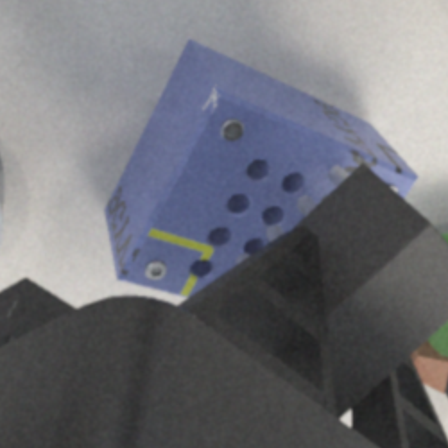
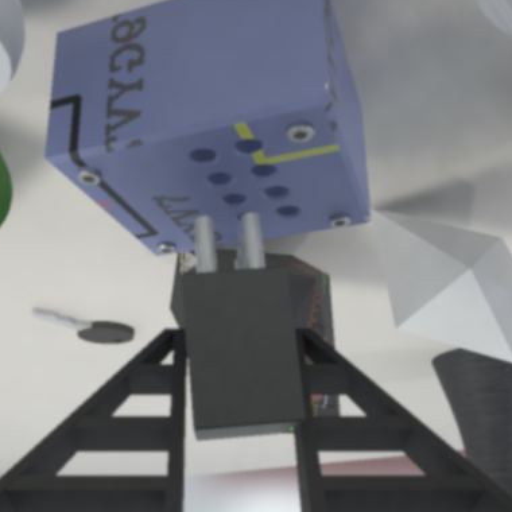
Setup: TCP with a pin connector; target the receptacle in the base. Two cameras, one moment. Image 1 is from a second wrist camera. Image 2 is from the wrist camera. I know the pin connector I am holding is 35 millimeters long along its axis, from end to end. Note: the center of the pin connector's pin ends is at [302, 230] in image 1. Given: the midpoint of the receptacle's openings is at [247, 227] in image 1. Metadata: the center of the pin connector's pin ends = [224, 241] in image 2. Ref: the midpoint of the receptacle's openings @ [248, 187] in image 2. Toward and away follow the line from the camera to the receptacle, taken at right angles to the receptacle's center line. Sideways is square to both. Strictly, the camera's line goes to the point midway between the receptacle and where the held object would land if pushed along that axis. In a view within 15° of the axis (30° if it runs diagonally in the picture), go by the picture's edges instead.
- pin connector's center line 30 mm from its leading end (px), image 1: [364, 312]
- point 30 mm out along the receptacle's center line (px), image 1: [292, 325]
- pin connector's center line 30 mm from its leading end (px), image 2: [240, 402]
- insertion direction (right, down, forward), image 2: [0.00, -0.94, 0.34]
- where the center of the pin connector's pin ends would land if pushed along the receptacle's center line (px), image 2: [224, 209]
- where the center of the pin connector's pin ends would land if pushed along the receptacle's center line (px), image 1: [291, 211]
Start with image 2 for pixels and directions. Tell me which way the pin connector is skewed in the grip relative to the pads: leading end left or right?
left
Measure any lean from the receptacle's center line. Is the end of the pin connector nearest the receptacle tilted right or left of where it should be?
left
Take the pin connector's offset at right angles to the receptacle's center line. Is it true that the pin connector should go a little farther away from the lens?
No
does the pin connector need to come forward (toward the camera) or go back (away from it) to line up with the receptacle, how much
forward, 8.3 mm
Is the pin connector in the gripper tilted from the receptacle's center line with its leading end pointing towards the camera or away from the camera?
towards
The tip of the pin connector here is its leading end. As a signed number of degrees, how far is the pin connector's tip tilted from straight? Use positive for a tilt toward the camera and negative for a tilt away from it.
+5°
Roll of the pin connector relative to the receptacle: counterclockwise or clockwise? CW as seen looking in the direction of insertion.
clockwise
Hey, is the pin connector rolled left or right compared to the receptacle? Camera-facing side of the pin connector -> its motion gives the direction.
right
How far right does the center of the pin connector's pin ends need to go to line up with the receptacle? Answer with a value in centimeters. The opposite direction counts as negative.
0.45
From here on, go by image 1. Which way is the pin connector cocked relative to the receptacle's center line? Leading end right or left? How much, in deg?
left, 3 deg
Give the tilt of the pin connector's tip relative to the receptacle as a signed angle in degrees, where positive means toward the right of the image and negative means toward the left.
-3°
